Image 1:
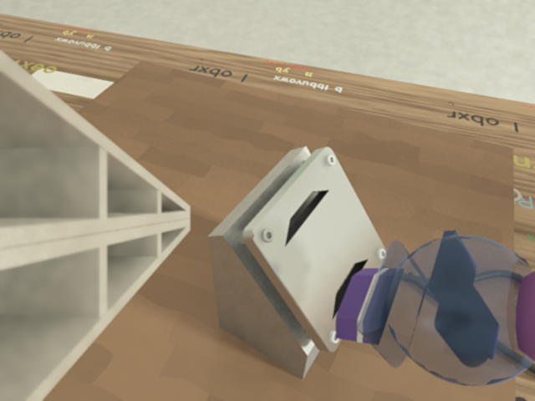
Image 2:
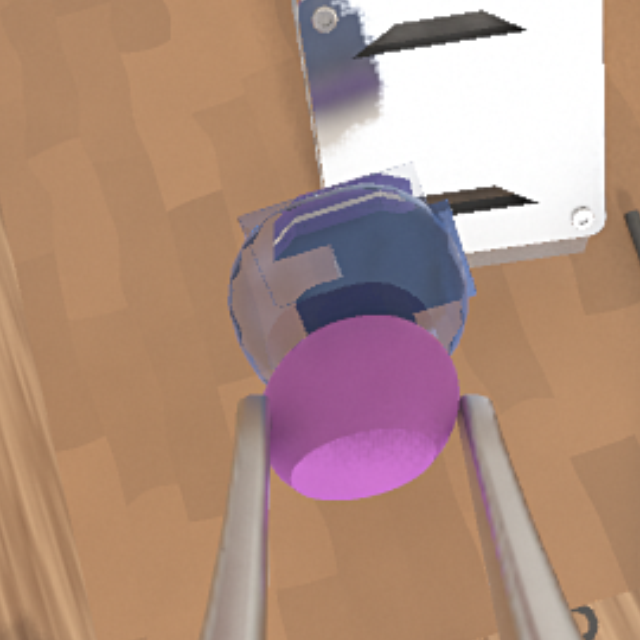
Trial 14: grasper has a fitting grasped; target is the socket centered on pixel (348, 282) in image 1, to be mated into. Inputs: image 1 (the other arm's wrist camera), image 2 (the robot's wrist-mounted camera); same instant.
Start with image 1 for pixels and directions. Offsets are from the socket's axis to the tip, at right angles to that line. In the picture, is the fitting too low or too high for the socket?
It's too low in the picture.
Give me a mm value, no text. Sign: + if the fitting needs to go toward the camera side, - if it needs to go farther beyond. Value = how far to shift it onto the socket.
-29.7
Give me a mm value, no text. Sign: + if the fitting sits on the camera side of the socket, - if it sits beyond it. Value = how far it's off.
29.7
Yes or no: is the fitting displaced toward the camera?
Yes
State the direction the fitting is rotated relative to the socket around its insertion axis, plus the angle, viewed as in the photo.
counterclockwise, 10°
